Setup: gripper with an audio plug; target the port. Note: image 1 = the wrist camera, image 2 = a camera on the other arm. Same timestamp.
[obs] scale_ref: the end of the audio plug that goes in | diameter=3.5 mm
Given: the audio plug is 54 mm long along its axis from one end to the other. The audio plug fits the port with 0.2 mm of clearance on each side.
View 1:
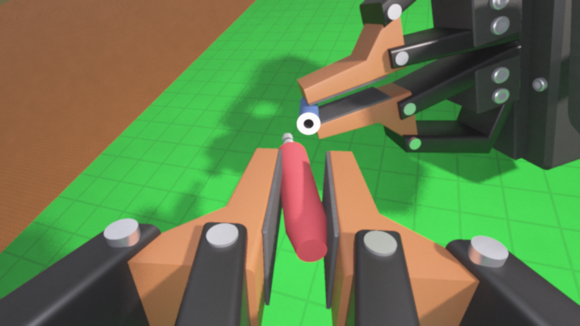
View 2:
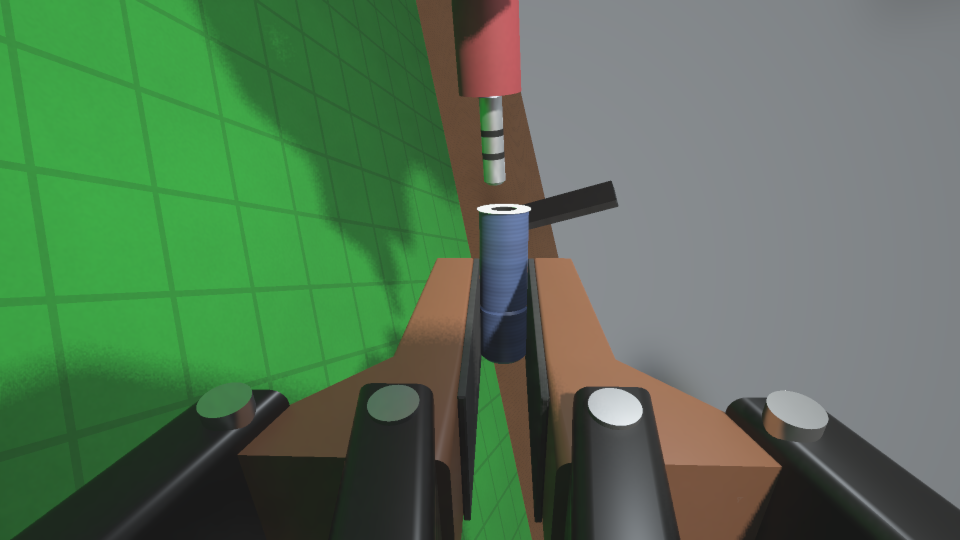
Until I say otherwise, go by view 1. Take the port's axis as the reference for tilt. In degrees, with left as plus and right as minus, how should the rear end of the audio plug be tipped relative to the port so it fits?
+9°
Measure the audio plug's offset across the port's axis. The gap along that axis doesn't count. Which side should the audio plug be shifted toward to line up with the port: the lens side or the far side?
the lens side
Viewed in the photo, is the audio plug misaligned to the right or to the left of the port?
Left
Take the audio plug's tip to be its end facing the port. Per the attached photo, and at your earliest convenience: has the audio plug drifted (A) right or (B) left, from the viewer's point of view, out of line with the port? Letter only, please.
B
